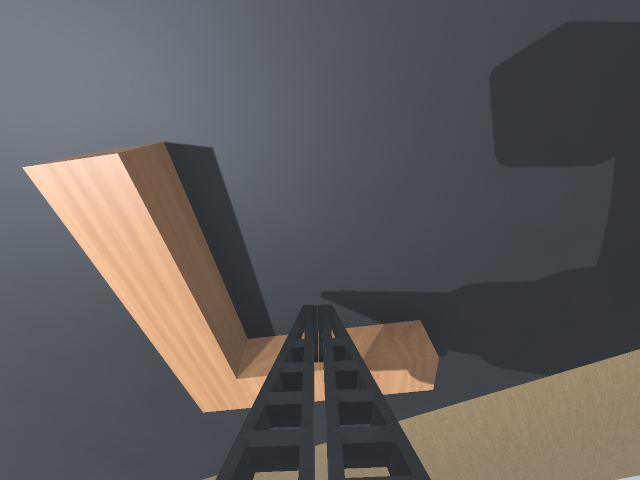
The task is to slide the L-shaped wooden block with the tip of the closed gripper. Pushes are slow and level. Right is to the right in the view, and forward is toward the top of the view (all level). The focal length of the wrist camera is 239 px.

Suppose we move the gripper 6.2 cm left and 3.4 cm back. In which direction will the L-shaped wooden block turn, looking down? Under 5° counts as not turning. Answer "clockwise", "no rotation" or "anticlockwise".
no rotation
